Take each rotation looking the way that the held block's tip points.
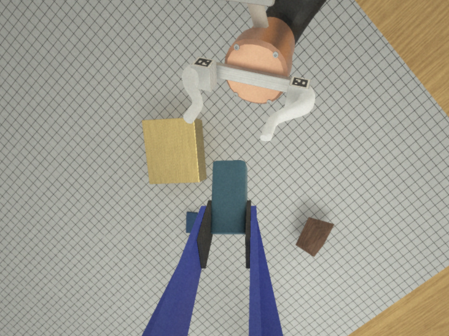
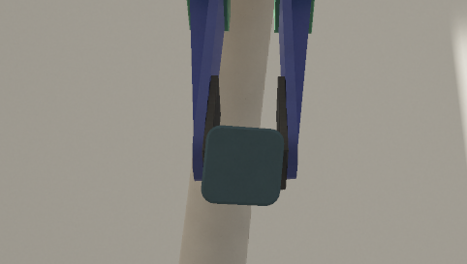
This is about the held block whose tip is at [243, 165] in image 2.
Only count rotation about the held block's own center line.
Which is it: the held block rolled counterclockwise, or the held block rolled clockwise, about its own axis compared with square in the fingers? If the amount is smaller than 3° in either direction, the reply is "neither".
Counterclockwise
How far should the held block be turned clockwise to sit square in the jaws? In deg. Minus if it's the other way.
4.4
